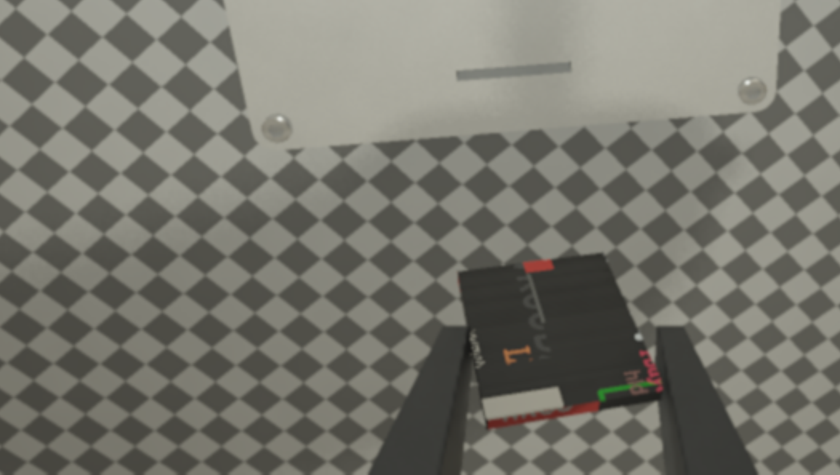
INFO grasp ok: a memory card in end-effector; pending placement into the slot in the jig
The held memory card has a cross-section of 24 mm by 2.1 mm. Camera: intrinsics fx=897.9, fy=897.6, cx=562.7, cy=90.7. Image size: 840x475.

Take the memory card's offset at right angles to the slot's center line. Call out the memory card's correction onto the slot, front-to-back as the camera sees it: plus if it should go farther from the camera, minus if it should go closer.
-11.5 mm
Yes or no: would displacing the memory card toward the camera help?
Yes
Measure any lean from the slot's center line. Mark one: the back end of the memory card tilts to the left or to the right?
right
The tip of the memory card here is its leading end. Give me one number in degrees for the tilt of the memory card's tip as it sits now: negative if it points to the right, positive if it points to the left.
+8°
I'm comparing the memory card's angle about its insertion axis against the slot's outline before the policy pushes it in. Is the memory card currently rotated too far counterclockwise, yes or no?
No.
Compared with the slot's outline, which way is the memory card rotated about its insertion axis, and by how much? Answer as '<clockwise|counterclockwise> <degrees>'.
clockwise 3
